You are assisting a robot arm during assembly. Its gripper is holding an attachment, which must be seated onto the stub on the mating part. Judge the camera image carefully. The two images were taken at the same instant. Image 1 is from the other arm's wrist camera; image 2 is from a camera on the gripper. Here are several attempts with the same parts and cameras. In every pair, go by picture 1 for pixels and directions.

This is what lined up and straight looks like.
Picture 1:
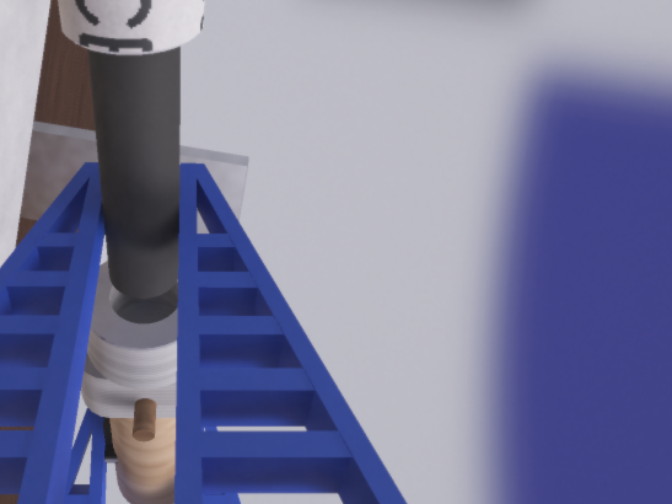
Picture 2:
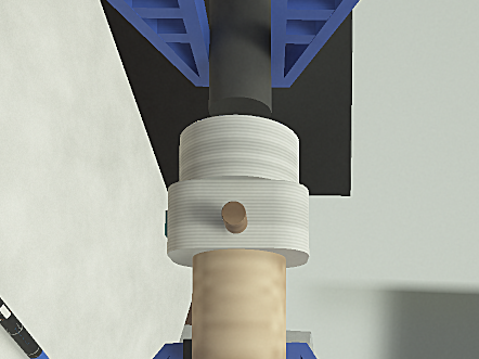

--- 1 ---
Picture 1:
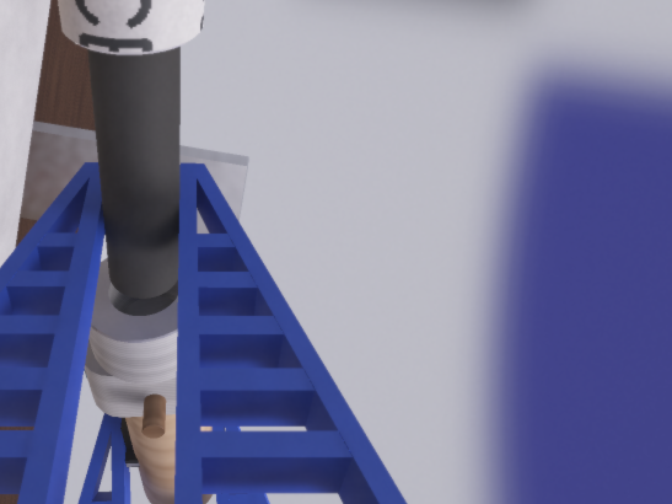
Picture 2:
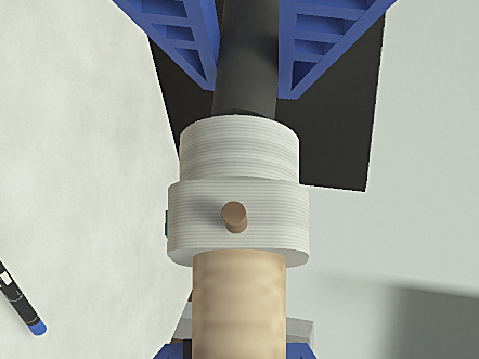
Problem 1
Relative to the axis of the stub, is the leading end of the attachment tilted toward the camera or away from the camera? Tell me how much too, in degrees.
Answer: away, 2°
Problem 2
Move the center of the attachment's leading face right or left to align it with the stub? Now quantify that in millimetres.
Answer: 0 mm

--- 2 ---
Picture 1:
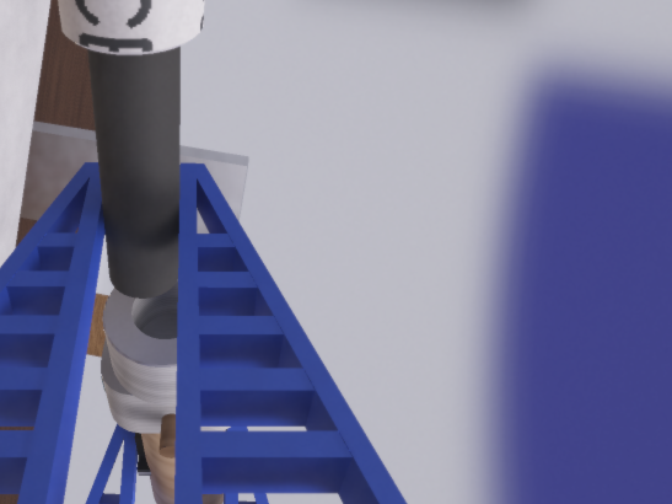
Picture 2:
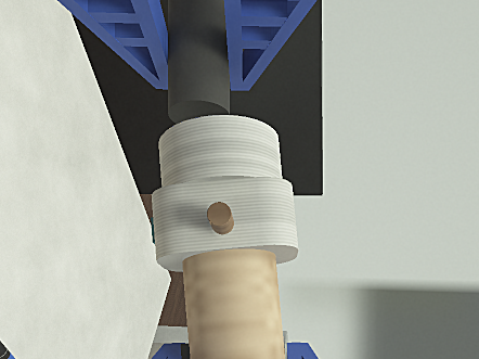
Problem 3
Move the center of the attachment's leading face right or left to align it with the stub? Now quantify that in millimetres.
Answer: left, 4 mm
